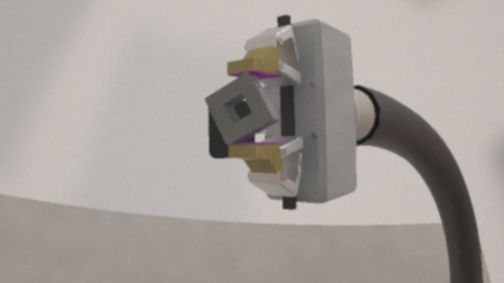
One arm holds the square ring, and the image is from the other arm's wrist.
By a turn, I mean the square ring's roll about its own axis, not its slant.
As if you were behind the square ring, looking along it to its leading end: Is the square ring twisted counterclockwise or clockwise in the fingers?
clockwise
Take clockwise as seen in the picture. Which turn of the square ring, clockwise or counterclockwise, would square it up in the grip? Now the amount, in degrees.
clockwise, 27 deg
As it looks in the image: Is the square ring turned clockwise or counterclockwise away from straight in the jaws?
counterclockwise
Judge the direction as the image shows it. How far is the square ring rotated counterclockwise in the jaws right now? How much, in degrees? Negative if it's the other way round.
+27
